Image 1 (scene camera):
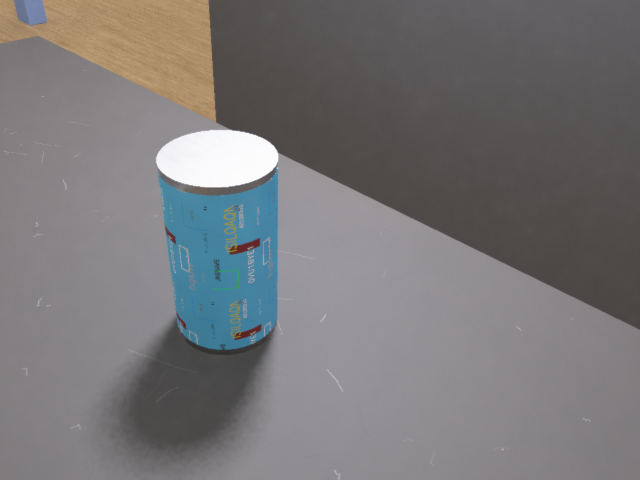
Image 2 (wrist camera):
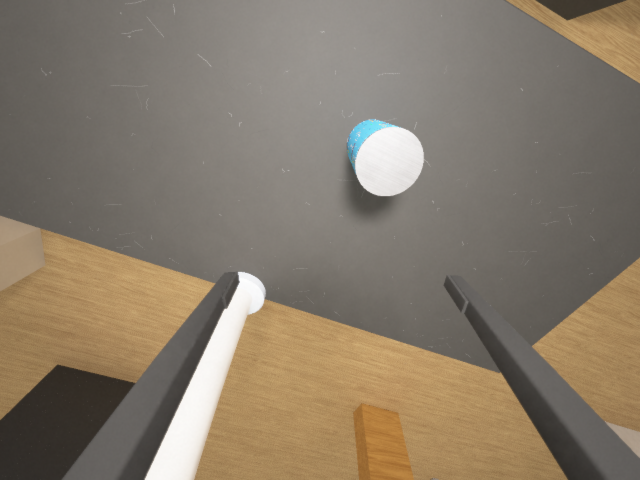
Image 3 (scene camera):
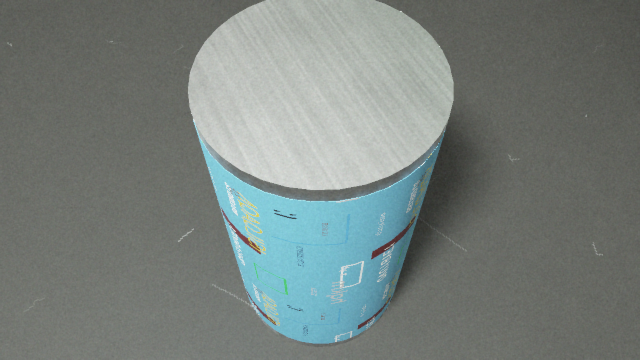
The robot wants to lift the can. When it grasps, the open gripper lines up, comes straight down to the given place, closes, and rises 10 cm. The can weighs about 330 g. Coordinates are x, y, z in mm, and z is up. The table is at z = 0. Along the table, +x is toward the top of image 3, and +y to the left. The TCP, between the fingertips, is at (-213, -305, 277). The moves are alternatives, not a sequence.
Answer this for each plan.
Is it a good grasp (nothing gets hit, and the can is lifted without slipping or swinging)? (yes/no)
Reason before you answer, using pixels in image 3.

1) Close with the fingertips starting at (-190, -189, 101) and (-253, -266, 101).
Open fingertips: (114, 113) and (398, 331)
Their height above the table: 101 mm
Way in: clear.
The fingers overlap it by 21 mm from their tips.
They meet a corner or a slope.
That's too steep for friction to hold.
Answer: no

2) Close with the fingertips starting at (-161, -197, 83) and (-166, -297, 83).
Open fingertips: (170, 82) and (461, 92)
Their height above the table: 83 mm
Way in: clear.
The fingers overlap it by 39 mm from their tips.
They meet a corner or a slope.
That's too steep for friction to hold.
Answer: no

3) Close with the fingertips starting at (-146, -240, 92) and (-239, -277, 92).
Open fingertips: (296, 31) and (430, 285)
Their height above the table: 92 mm
Way in: clear.
The fingers overlap it by 30 mm from their tips.
Width at the pads: 63 mm
Once gripped, the pads press on it about 10° from head-on.
Weight: about 330 g
Center of mass: (320, 201), 11 mm horizontally from the middle of where it's gripped
The pads can hold that.
Answer: yes

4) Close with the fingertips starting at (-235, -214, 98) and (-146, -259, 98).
Open fingertips: (179, 262) and (350, 17)
Their height above the table: 98 mm
Way in: clear.
The fingers overlap it by 24 mm from their tips.
Width at the pads: 61 mm
Once gripped, the pads press on it about 20° from head-on.
Weight: about 330 g
Center of mass: (320, 201), 14 mm horizontally from the middle of where it's gripped
The pads can hold that.
Answer: yes

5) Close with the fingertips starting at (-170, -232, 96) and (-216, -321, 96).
Open fingertips: (267, 73) and (586, 200)
Their height above the table: 96 mm
Way in: a finger hits the can at (260, 3).
Answer: no

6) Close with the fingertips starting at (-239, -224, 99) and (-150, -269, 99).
Open fingertips: (219, 274) and (381, 22)
Their height above the table: 99 mm
Way in: clear.
The fingers overlap it by 23 mm from their tips.
Width at the pads: 65 mm
Once gripped, the pads press on it head-on.
Weight: about 330 g
Center of mass: (320, 201), 3 mm horizontally from the middle of where it's gripped
The pads can hold that.
Answer: yes

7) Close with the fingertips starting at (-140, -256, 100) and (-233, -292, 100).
Open fingertips: (342, 1) and (497, 252)
Their height above the table: 100 mm
Way in: clear.
The fingers overlap it by 22 mm from their tips.
They meet a corner or a slope.
That's too steep for friction to hold.
Answer: no

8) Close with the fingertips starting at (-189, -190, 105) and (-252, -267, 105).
Open fingertips: (113, 100) and (405, 321)
Their height above the table: 105 mm
Way in: clear.
The fingers overlap it by 17 mm from their tips.
They meet a corner or a slope.
That's too steep for friction to hold.
Answer: no
